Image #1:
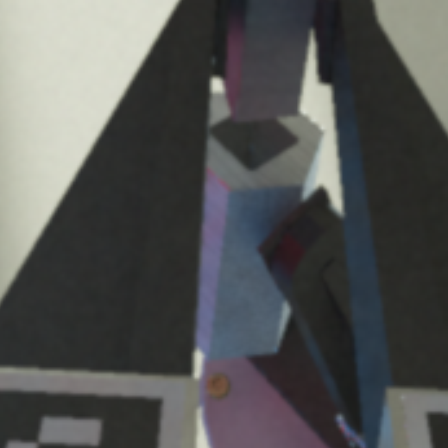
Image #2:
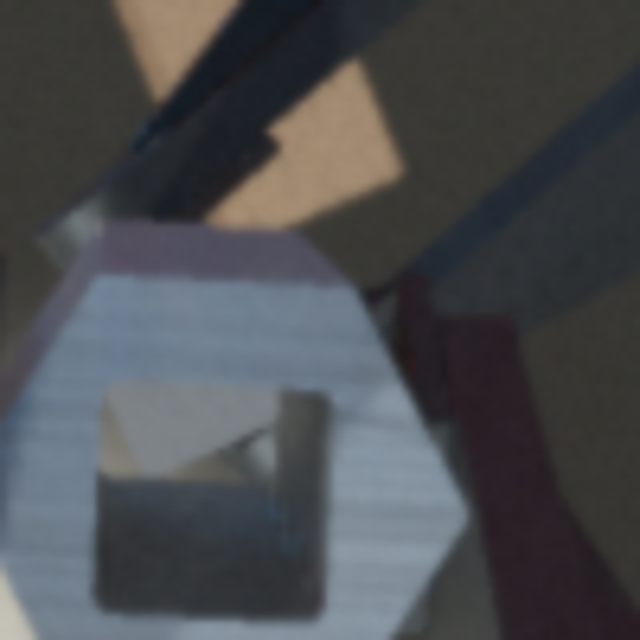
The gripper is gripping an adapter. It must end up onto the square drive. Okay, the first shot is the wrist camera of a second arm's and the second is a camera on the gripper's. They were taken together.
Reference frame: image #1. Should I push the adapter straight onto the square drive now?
No. Turn the adapter 28° counterclockwise, as seen from its tail end. Then guide it straight on.

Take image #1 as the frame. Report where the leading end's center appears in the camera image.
[253, 135]

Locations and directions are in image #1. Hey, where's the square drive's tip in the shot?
[258, 94]

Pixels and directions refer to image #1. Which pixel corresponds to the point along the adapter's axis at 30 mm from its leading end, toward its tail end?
[235, 268]

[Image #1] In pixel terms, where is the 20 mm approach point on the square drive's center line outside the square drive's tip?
[246, 191]

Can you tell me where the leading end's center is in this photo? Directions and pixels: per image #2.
[189, 390]

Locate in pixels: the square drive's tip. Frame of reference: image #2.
[184, 374]

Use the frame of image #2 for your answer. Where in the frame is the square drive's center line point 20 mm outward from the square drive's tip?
[197, 418]

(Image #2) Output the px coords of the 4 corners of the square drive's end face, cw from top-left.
[77, 336], [223, 267], [292, 413], [146, 482]

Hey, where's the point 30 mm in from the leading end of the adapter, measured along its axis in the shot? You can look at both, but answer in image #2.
[206, 470]

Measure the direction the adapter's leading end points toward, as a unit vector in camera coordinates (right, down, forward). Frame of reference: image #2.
[-0.01, 0.00, 1.00]

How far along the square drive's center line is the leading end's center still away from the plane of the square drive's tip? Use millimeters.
8.1 mm

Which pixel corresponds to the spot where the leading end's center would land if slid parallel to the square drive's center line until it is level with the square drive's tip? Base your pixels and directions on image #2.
[184, 374]

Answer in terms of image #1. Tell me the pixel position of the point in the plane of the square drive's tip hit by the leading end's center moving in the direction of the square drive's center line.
[258, 94]
